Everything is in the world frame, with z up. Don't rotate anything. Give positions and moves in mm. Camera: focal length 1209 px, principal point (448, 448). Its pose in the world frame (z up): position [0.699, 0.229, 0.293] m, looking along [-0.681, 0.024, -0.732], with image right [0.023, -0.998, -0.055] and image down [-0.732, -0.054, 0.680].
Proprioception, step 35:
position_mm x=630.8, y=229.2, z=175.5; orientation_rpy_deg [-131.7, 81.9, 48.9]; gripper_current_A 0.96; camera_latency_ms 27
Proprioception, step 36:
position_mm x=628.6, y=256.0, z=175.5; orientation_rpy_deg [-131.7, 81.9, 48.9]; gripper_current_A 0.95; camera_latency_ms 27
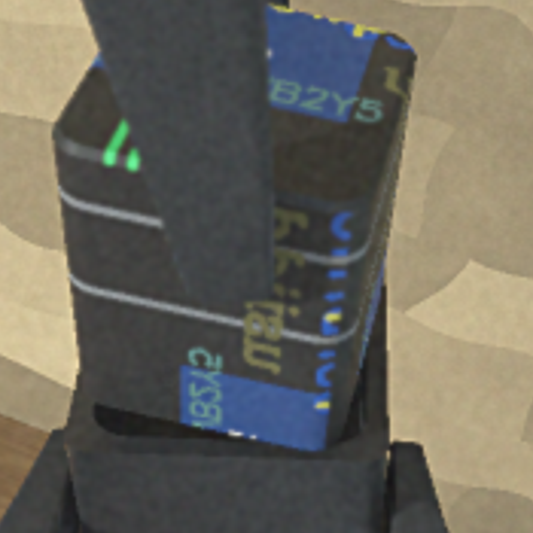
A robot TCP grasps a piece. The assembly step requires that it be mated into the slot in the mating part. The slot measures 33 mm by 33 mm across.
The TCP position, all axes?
x=628.6, y=256.0, z=175.5
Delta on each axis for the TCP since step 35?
x=-2.2, y=26.8, z=0.0
